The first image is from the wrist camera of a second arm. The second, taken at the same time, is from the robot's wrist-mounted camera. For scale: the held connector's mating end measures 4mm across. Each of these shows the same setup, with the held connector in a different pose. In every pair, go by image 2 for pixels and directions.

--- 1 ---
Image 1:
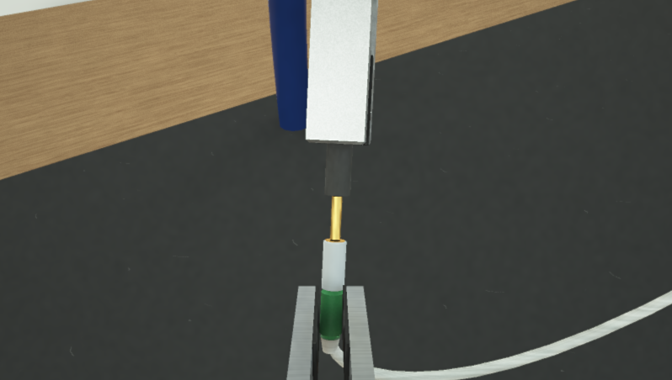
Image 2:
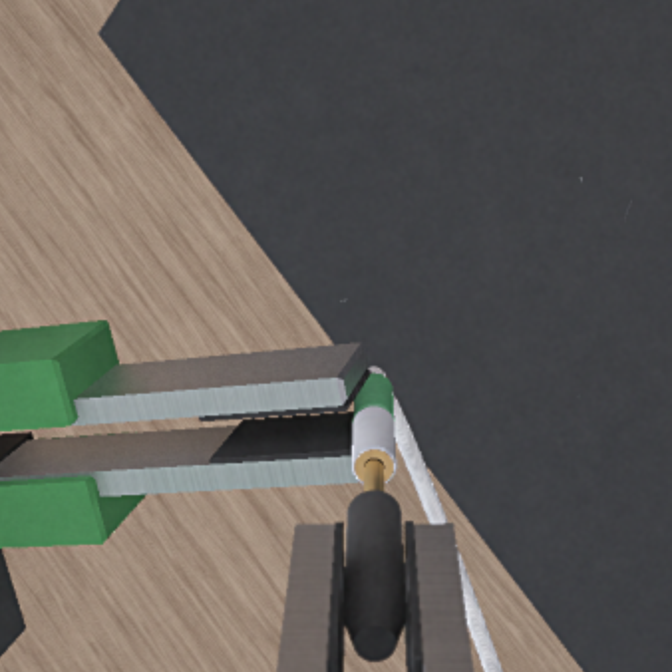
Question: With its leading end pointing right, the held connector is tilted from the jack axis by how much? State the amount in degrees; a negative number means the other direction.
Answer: 0
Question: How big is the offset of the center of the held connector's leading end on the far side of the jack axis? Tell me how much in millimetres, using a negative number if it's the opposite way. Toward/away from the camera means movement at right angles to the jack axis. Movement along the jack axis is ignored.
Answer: 0
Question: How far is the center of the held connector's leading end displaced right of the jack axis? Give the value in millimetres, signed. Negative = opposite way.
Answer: 0
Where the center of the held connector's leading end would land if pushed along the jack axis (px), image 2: [374, 467]
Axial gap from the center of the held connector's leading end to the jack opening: 0 mm

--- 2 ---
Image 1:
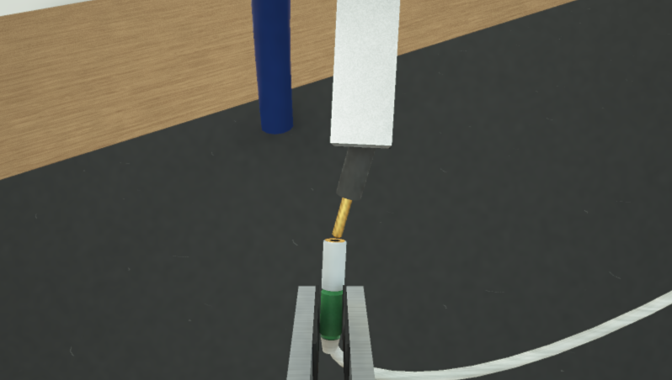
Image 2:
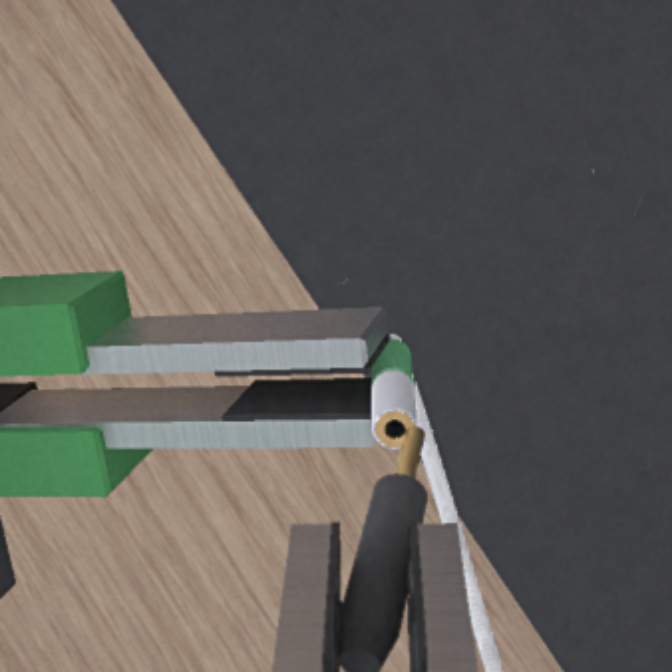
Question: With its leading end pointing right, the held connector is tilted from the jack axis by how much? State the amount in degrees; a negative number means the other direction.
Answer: 12
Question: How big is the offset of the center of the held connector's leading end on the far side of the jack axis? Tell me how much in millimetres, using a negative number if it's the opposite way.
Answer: 0
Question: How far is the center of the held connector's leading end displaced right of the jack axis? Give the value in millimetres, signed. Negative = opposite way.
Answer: 4
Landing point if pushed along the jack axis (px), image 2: [415, 429]
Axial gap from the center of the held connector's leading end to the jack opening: 1 mm
